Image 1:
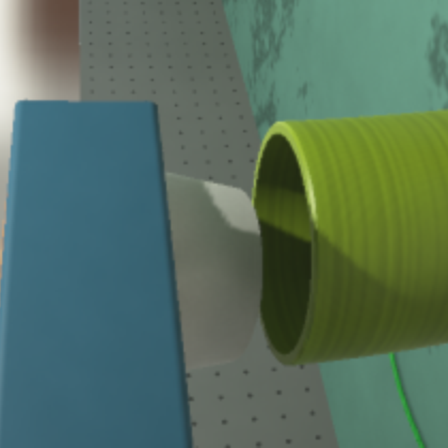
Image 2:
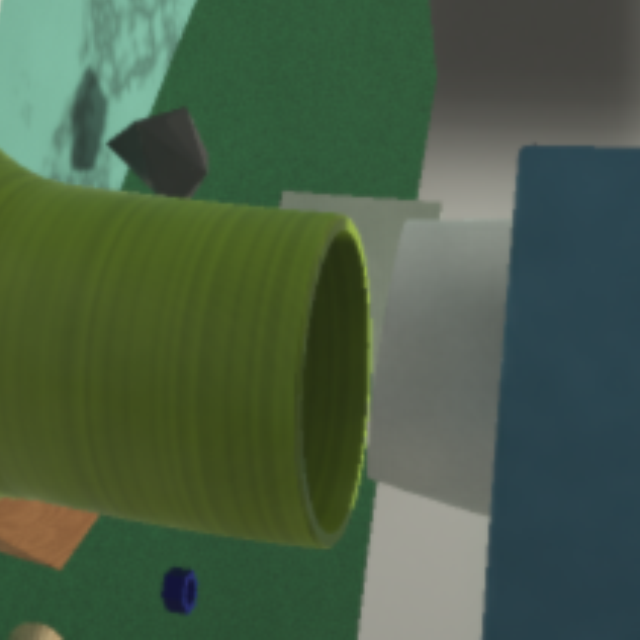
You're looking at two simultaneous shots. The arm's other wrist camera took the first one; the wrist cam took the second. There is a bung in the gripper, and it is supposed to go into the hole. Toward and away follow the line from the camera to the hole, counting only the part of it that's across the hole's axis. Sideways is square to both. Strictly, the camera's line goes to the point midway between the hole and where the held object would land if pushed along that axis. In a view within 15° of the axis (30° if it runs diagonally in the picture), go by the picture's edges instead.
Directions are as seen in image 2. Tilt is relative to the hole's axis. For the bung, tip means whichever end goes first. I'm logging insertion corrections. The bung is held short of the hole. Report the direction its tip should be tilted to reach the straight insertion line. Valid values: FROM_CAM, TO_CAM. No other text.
FROM_CAM
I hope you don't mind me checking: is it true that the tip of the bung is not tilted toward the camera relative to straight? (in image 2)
No
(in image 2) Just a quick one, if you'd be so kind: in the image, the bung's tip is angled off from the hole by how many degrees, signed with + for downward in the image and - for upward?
-5.6°
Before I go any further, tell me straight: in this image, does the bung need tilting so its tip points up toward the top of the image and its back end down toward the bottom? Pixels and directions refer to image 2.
No
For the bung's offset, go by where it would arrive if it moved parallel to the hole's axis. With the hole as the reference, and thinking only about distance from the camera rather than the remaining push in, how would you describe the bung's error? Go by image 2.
Closer to the camera than the target
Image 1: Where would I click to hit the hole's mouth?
[278, 244]
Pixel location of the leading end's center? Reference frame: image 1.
[230, 275]
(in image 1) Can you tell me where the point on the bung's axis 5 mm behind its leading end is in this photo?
[196, 274]
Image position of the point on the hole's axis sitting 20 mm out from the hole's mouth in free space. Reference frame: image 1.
[132, 250]
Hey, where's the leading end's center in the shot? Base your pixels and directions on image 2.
[388, 349]
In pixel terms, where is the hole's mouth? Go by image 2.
[340, 382]
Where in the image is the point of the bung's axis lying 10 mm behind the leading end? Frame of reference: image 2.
[493, 365]
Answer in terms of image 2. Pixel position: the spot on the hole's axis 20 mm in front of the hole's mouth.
[542, 394]
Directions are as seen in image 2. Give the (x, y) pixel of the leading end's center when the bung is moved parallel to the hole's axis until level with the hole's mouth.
[329, 344]
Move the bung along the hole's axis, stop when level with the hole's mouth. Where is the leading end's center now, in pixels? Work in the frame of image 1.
[269, 272]
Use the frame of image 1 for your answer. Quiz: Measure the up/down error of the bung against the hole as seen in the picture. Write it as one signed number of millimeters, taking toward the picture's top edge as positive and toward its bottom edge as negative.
-4.1 mm
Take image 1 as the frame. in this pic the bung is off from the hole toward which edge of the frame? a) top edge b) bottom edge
b
